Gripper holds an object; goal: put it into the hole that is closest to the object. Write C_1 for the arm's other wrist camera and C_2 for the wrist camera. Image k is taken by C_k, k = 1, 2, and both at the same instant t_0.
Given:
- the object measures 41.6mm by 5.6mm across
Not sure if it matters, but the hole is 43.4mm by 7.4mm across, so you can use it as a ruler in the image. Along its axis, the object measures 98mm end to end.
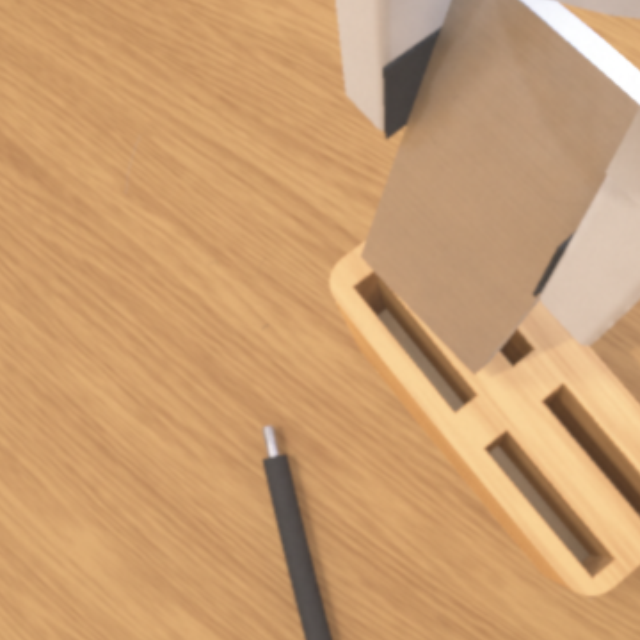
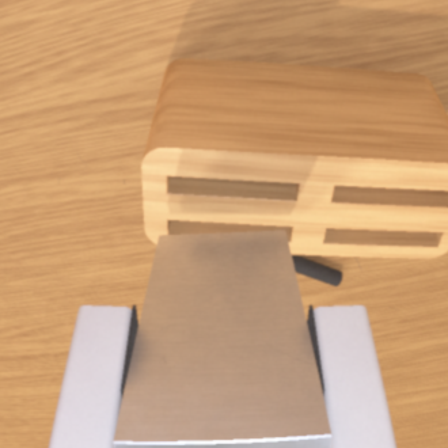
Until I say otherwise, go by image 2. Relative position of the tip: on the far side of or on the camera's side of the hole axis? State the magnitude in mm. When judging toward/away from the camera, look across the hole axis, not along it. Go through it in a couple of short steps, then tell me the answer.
Image 2: tip at [222, 240], hole at [229, 231]
Image 1: tip at [423, 309], hole at [413, 340]
Let g be the gap along the axis, d the offset away from image 2's camera, and s the offset to the right in image 2
s ≈ -2.3 mm
In image 2 it looks 3.0 mm out along the axis: 0.68 g + 0.73 d + 0.01 s = 3.0
In image 1 it looks 3.9 mm across the axis (right is positive): -0.89 d + 0.46 s = 3.9
Solving: g = 10.4 mm, d = -5.6 mm
Final answer: camera's side, 5.6 mm

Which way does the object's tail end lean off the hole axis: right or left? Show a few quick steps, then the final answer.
Tip at [222, 240]
50 mm back along its center line: [222, 321]
If it were straight, that would be at [215, 365]
The difference has a component of 5.1 px right
At about 3.79 px/mm, that's 5.1 / 3.79 = 1.3 mm
Its tail end leans asin(1.3 / 50) = 1° that way, so its tip points left
Final answer: right

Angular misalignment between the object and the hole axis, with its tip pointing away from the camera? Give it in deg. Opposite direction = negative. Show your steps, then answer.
If it were straight, the object would be seen about 44° from end-on
It's seen about 25° from end-on
Its tail end leans 44 - 25 = 19° towards the camera, so its tip points away from the camera
Final answer: 19

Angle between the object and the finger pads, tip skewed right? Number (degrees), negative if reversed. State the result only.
0

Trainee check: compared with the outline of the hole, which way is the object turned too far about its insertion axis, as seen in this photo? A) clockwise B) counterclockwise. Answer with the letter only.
B

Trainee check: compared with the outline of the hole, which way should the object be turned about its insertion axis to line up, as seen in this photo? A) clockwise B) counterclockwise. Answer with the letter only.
A

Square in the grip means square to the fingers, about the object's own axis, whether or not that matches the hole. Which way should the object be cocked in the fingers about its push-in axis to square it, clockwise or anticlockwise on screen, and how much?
clockwise, 3°

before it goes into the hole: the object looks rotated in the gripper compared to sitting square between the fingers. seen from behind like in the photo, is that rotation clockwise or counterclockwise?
counterclockwise

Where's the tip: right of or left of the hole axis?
left

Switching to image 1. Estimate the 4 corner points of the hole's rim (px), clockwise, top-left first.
[352, 286], [374, 270], [477, 395], [455, 413]

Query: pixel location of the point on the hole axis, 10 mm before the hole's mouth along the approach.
[412, 330]

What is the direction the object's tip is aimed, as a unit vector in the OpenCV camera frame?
[-0.21, 0.51, 0.83]

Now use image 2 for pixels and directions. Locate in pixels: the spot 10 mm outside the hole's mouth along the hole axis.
[229, 251]

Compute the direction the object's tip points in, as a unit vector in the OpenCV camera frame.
[0.00, -0.28, 0.96]

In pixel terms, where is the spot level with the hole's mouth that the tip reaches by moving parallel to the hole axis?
[223, 219]

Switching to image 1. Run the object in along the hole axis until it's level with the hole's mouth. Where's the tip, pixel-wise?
[425, 320]

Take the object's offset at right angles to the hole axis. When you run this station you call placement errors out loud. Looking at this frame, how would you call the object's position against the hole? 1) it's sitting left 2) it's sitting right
2

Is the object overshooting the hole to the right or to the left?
right
